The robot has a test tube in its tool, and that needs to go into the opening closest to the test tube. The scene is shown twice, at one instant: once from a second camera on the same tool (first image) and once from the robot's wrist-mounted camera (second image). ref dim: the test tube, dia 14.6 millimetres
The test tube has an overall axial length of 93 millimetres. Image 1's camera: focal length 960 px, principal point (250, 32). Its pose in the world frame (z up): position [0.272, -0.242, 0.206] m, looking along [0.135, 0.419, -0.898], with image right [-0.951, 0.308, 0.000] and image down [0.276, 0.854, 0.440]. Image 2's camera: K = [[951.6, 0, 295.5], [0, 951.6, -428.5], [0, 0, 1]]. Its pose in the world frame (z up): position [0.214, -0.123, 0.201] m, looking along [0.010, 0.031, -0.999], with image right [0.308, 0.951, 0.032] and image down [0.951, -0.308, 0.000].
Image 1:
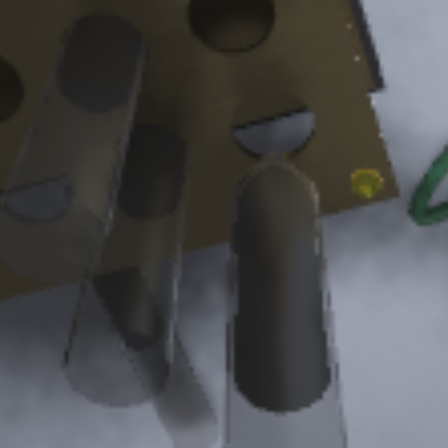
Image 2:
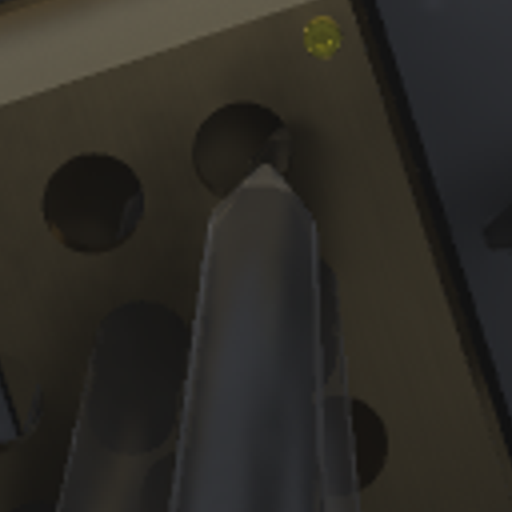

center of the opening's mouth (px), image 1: (272, 126)
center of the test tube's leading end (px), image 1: (273, 160)
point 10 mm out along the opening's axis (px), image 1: (273, 157)
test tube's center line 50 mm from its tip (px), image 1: (281, 366)
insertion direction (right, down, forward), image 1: [0.00, -0.44, 0.90]
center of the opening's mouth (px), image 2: (242, 152)
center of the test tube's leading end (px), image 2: (265, 177)
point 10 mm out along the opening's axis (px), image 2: (241, 195)
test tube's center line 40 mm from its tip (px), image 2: (252, 426)
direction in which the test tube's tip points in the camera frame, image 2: [0.00, 0.00, 1.00]
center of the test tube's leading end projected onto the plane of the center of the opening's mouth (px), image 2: (265, 151)
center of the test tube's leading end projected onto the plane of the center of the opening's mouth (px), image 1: (272, 142)
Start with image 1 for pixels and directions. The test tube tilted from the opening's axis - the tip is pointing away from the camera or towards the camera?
away
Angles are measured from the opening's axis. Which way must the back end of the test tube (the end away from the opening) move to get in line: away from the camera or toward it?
Away from the camera
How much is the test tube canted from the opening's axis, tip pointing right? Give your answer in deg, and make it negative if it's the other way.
0
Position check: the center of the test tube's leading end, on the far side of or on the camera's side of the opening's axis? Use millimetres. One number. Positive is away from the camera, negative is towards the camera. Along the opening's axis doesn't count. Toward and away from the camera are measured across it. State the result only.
+3.4
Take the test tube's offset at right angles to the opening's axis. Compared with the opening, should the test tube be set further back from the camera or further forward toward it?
Further forward
